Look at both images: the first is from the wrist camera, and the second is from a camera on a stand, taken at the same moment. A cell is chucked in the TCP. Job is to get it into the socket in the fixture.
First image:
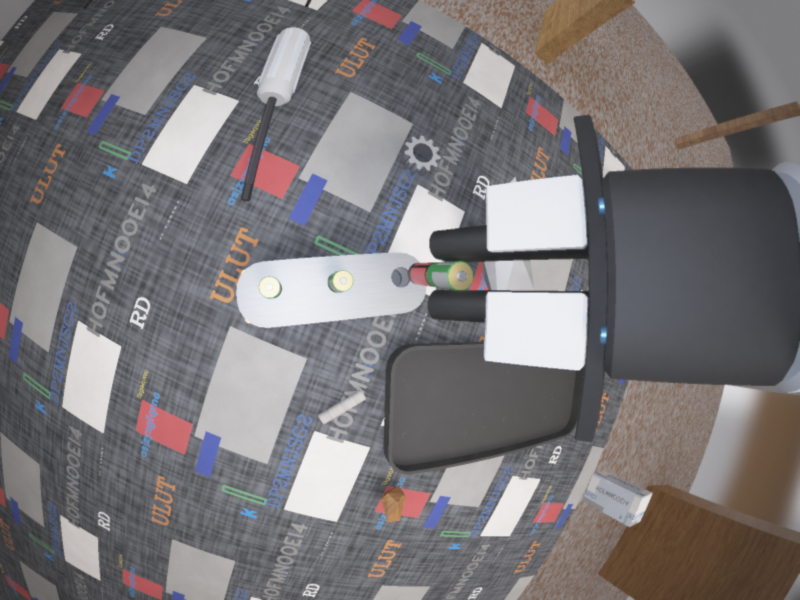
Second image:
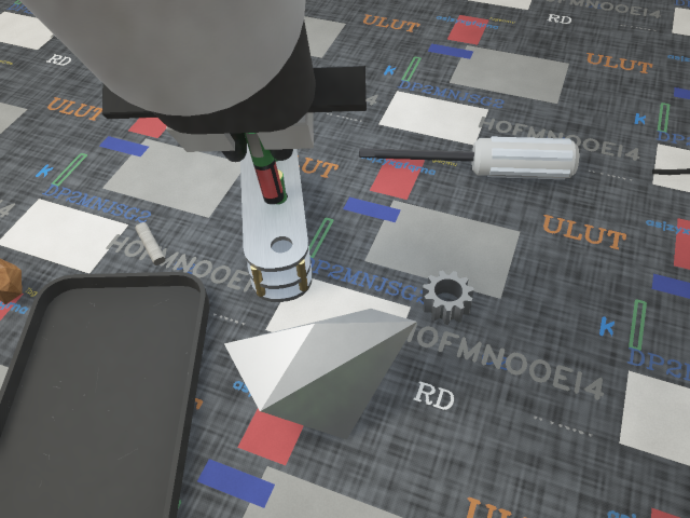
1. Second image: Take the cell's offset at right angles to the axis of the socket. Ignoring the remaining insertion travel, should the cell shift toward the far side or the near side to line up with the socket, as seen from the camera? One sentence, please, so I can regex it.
It should shift toward the near side.
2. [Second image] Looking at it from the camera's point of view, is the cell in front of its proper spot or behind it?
behind
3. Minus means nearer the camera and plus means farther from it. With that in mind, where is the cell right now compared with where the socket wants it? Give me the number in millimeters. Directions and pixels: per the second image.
+2.9 mm
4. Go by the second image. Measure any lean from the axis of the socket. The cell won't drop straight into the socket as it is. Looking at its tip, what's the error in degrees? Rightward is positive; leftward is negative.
+4°
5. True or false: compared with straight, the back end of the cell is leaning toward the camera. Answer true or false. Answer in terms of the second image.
false
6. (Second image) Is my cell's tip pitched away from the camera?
No.
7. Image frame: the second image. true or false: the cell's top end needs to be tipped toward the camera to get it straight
true
